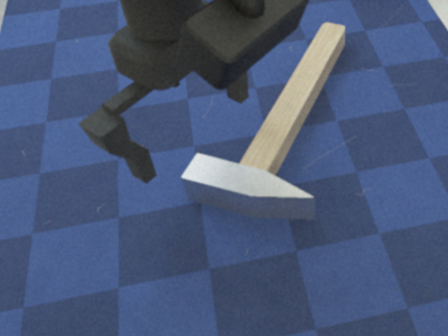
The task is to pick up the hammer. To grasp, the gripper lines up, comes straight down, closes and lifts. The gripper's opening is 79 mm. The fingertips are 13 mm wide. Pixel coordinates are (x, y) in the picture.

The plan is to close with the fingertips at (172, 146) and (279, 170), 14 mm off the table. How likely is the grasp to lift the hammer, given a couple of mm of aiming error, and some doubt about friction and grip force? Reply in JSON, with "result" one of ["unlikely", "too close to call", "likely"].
{"result": "too close to call"}
